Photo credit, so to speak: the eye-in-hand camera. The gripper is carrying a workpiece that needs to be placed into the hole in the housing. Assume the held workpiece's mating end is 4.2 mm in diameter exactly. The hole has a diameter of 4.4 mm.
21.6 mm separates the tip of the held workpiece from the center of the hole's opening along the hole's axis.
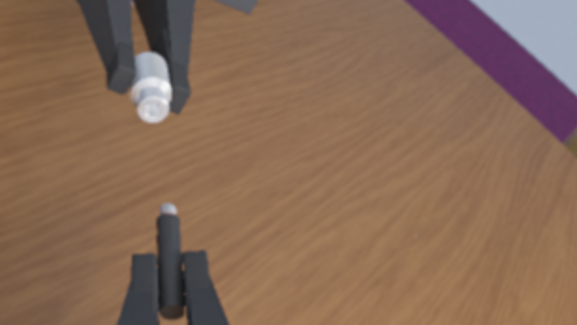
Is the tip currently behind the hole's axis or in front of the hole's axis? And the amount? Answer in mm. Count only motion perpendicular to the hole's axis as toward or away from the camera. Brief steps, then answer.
Tip at [167, 208], hole at [153, 110]
Gap along the axis ≈ 21.6 mm
Pushed straight in, it lands at [159, 158]
Its miss has a component of 48.8 px away from the viewer
Scale that way ≈ 2.85 px/mm
Offset = 48.8 / 2.85 = 17.1 mm
Answer: 17.1 mm behind

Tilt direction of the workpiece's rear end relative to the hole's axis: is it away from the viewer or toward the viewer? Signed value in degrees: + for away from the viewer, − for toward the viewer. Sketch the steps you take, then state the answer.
If it were straight, the workpiece would be seen about 42° from end-on
It's seen about 44° from end-on
Its rear end leans 44 - 42 = 2° away from the viewer, so its tip points toward the viewer
Answer: 2

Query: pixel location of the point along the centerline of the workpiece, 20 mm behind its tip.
[169, 264]

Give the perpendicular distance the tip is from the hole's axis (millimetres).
17.1
